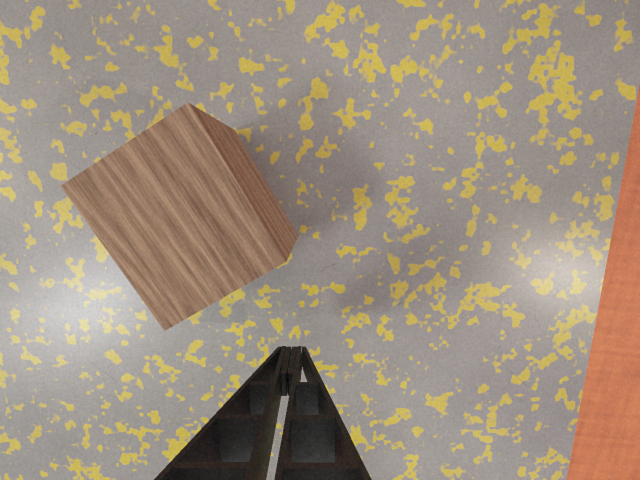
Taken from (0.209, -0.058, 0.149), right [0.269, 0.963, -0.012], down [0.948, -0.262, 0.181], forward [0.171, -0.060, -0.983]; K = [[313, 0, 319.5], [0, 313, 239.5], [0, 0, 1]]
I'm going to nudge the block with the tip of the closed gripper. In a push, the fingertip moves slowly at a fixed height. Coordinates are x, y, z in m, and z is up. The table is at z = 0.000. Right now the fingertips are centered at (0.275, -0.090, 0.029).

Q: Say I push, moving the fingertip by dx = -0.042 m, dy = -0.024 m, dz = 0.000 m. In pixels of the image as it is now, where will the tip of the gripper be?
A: (206, 278)

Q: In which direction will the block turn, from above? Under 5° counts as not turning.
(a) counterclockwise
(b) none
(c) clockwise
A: c
